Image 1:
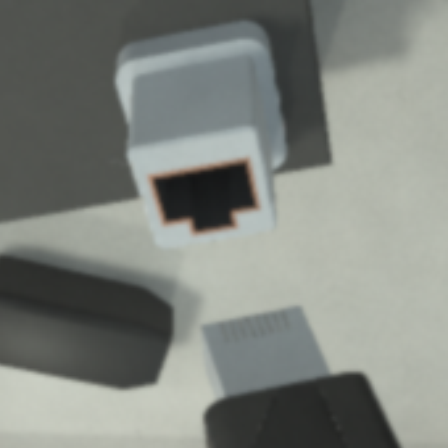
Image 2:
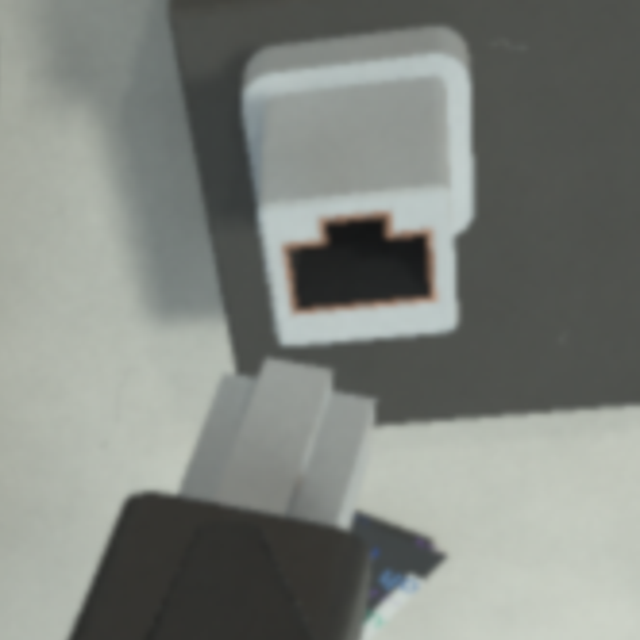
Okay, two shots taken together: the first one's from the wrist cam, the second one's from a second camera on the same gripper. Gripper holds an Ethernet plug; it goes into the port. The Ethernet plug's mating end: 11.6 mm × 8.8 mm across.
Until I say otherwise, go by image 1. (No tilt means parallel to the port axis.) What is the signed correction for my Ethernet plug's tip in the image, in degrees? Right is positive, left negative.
12°

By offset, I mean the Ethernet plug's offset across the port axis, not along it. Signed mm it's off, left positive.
-5.0 mm

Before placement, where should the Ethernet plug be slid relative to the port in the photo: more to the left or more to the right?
It should be slid more to the left.

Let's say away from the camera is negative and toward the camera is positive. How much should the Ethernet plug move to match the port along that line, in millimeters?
+3.7 mm

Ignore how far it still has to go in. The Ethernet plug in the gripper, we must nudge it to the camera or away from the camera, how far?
To the camera, 3.7 mm.

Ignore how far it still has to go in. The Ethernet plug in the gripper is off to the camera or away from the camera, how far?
Away from the camera, 3.7 mm.

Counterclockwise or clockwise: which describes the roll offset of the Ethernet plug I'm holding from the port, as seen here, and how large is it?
Clockwise, 8°.

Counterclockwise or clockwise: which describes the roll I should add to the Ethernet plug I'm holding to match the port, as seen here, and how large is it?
Counterclockwise, 8°.

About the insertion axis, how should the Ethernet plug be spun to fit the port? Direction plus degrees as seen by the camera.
CCW 8°
